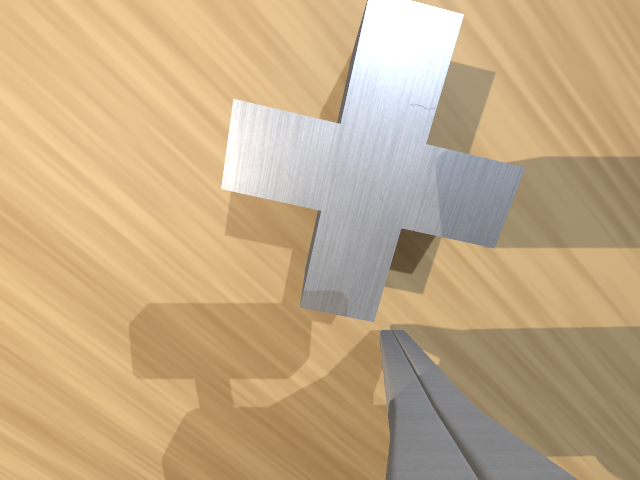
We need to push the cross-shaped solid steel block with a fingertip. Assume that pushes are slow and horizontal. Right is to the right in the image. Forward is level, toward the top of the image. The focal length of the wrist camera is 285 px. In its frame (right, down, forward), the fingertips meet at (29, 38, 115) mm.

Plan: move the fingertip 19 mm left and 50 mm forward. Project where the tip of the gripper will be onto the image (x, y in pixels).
(348, 211)

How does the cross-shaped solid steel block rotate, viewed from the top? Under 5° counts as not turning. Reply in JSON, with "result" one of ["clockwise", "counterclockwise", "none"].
{"result": "clockwise"}

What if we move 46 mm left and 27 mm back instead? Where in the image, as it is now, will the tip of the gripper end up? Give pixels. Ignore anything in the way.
(280, 391)

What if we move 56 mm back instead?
(384, 443)

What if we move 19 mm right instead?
(438, 334)

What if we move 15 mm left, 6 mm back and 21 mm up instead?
(360, 384)

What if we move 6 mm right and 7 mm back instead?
(404, 350)
